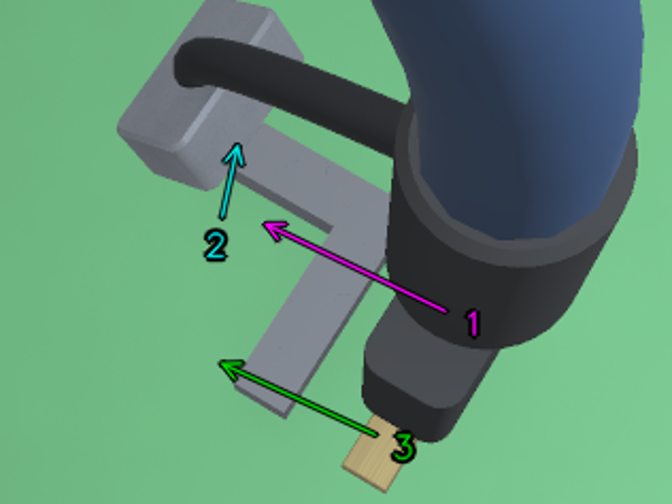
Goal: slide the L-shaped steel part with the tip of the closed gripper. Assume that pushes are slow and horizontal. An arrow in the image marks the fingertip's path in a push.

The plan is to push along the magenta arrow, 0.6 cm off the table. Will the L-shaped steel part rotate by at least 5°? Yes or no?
No
